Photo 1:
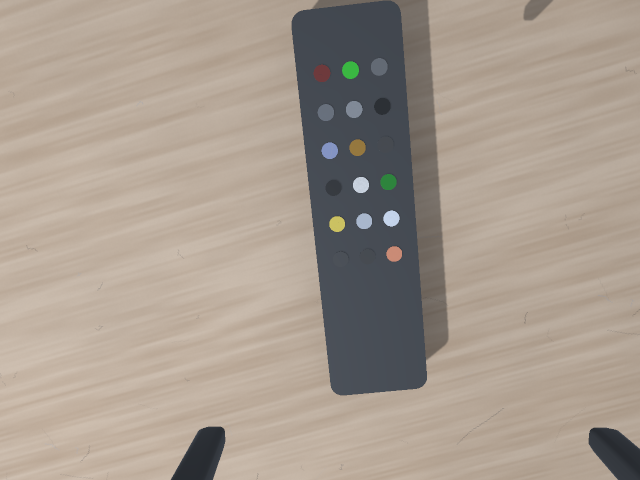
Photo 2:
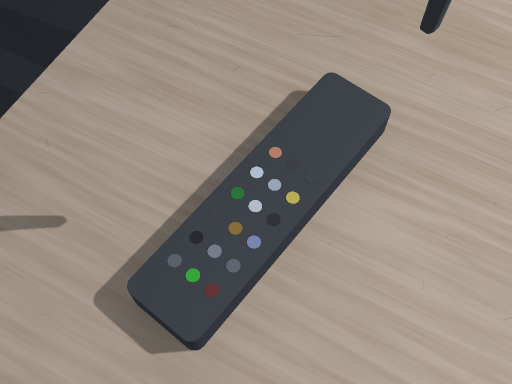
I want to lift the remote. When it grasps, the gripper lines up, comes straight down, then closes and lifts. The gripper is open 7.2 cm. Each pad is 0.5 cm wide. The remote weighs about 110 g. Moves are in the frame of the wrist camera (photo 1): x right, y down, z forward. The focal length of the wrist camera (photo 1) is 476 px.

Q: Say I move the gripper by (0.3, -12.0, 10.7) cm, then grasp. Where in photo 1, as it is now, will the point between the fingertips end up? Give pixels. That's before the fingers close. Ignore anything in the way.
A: (368, 49)

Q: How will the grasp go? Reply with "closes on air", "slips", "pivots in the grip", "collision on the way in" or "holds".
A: holds
